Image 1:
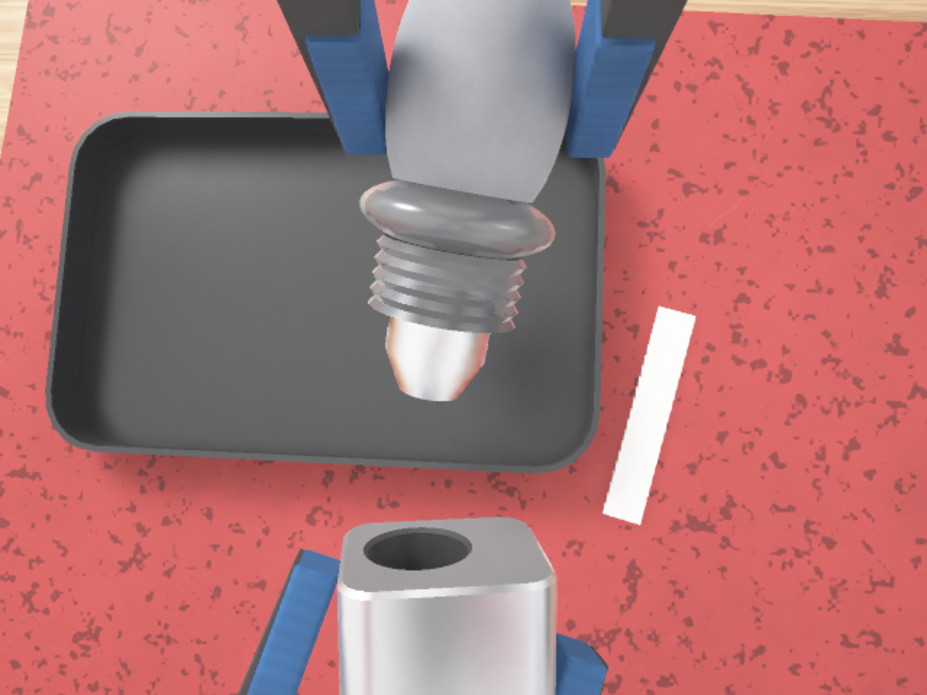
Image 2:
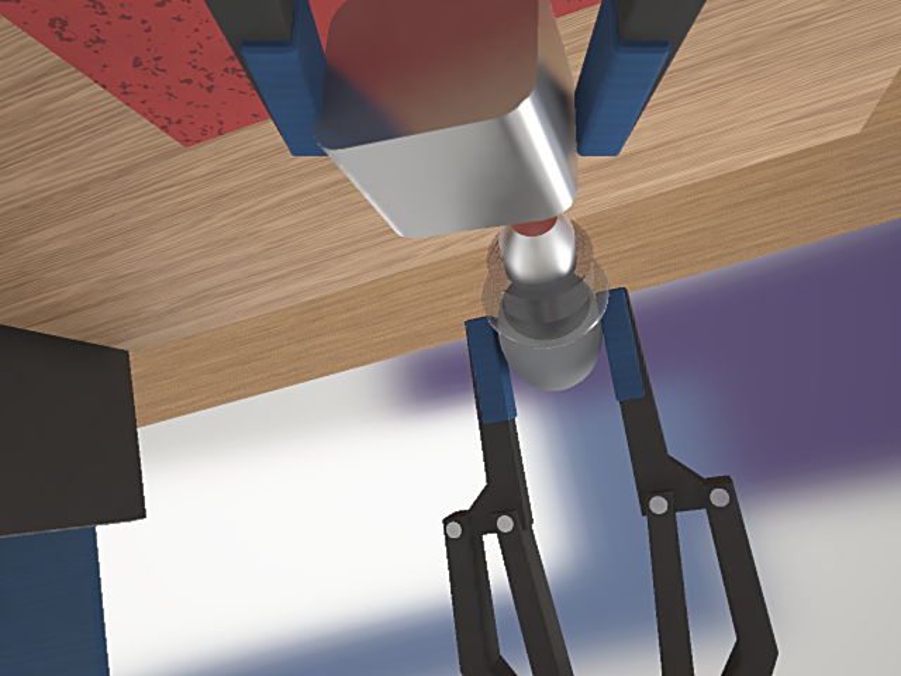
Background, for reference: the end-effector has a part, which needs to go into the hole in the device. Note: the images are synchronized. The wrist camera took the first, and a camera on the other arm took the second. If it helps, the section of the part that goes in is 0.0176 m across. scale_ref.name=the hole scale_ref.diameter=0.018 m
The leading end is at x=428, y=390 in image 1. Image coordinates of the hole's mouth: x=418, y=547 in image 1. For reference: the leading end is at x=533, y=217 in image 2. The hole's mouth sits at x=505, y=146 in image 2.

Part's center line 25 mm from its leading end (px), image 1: x=452, y=251
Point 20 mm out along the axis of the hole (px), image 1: x=416, y=438
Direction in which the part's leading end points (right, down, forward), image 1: [-0.17, 0.96, 0.23]
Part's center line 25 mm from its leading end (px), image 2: x=542, y=280
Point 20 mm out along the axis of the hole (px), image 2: x=533, y=202
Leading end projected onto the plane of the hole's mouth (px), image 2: x=494, y=141
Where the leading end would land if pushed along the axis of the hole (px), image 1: x=430, y=543
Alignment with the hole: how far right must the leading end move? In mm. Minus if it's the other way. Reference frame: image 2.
1.5
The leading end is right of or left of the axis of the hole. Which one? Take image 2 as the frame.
Left
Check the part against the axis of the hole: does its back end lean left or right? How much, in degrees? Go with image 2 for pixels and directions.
12° left
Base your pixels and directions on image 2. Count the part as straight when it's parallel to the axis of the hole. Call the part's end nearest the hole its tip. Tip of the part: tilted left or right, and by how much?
Right by 12°
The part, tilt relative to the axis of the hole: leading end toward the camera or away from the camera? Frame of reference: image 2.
Away
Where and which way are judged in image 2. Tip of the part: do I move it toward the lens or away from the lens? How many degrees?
Toward the lens, 4°
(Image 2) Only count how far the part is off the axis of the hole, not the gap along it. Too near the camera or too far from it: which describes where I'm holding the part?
Too far from it.
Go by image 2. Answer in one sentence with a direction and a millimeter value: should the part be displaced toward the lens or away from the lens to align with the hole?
It should be displaced 2.3 mm toward the lens.
